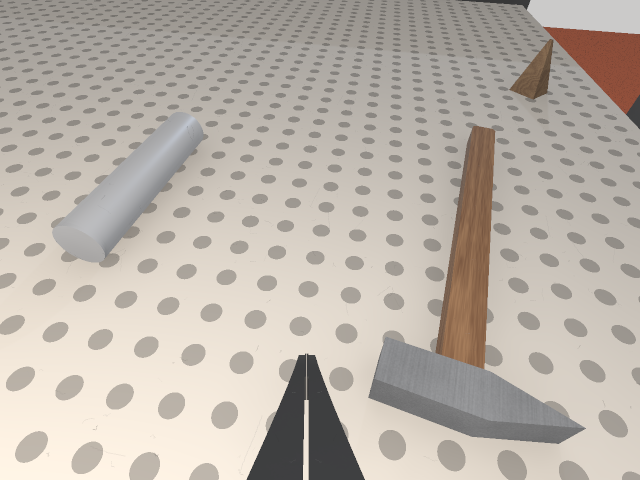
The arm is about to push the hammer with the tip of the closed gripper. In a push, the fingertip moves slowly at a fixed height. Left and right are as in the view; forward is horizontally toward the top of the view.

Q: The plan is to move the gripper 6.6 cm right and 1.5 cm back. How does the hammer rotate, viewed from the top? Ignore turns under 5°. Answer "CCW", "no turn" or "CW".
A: CCW
